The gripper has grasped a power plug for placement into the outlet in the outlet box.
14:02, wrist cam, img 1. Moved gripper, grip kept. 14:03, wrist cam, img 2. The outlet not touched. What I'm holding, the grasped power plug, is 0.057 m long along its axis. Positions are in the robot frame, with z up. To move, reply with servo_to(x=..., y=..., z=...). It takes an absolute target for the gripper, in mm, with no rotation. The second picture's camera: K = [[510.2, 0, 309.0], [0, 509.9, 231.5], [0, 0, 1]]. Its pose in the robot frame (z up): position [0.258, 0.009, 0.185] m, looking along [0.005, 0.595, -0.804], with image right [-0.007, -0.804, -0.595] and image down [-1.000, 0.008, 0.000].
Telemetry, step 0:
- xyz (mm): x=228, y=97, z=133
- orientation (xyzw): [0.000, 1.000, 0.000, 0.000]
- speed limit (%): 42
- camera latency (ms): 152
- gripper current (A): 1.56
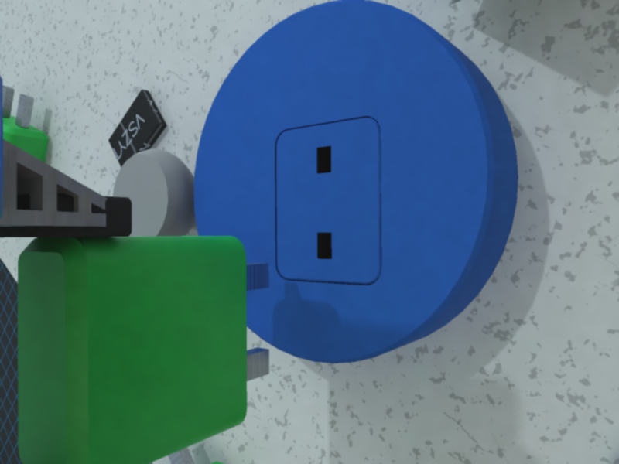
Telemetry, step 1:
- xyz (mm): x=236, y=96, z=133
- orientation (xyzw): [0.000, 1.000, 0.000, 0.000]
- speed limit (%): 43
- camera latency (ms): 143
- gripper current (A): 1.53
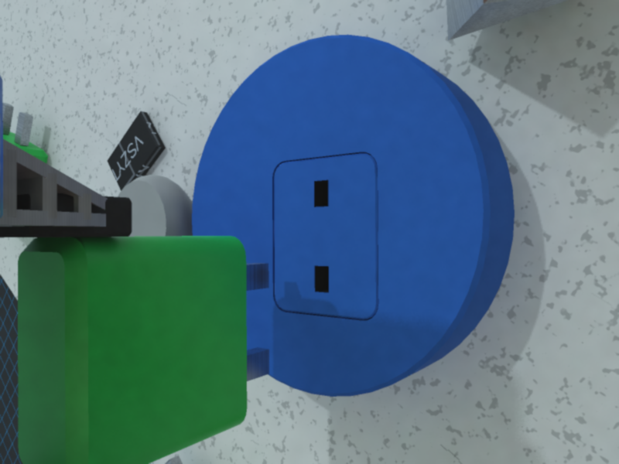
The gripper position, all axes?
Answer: x=236, y=96, z=133
